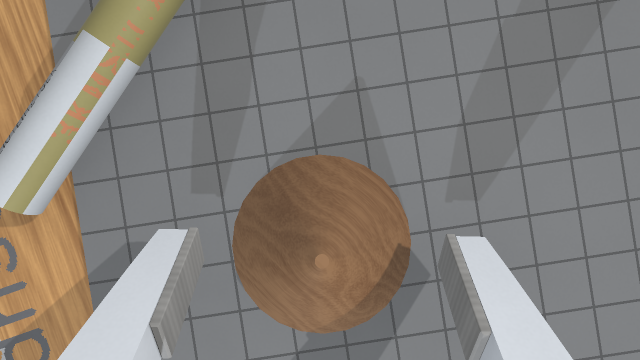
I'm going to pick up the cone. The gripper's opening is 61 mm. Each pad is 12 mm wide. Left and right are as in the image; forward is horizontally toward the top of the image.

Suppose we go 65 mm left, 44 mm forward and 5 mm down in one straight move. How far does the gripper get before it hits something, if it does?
About 18 mm
